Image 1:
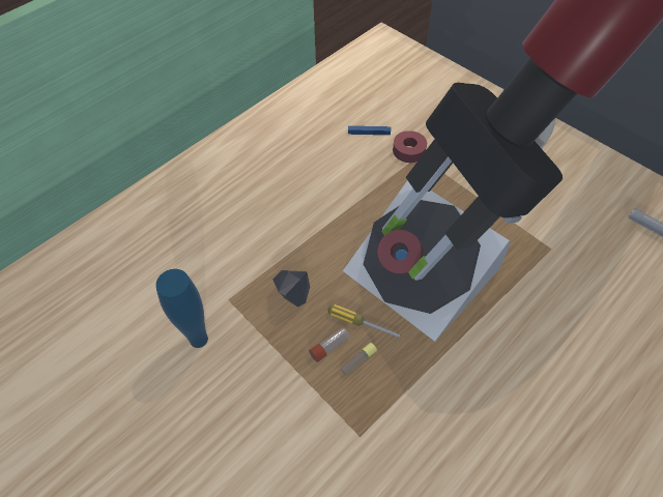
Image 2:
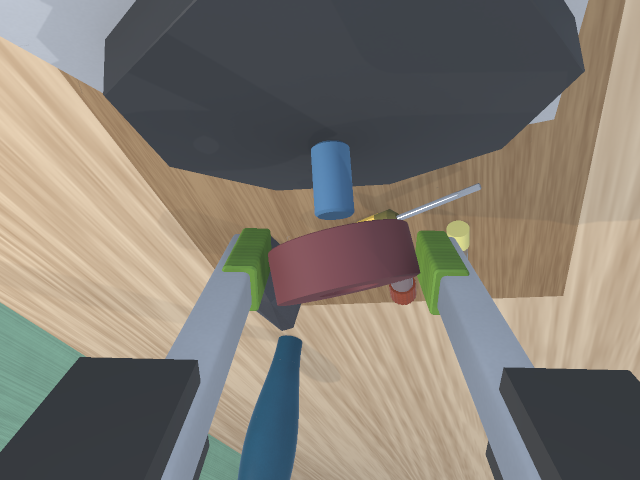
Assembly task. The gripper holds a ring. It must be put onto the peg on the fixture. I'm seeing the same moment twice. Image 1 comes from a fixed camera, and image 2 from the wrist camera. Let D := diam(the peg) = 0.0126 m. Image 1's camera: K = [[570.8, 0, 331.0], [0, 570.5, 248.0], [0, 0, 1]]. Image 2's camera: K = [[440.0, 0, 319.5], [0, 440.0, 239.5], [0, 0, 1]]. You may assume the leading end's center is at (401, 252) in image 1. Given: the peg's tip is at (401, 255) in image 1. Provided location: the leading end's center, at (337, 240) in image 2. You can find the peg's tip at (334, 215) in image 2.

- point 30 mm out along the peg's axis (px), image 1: (393, 250)
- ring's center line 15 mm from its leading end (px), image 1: (399, 251)
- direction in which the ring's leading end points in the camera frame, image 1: [0.28, 0.06, 0.96]
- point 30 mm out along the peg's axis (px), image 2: (341, 311)
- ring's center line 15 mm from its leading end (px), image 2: (348, 288)
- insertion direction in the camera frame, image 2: [-0.06, -0.98, 0.19]
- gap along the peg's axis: 8.6 mm
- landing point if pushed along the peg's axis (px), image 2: (335, 213)
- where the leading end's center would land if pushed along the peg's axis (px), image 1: (403, 253)

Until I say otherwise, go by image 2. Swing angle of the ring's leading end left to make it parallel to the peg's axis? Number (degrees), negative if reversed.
-8.8

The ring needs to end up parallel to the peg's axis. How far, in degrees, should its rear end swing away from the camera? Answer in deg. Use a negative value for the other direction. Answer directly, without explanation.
-0.5

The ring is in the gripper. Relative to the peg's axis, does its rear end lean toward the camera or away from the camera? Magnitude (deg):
away, 0.5 deg

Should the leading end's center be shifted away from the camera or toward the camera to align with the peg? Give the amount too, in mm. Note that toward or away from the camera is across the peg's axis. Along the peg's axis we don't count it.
away, 3.1 mm

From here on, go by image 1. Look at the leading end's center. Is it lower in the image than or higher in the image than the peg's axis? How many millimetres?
higher, 1.4 mm

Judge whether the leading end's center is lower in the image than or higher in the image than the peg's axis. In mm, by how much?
higher, 1.4 mm
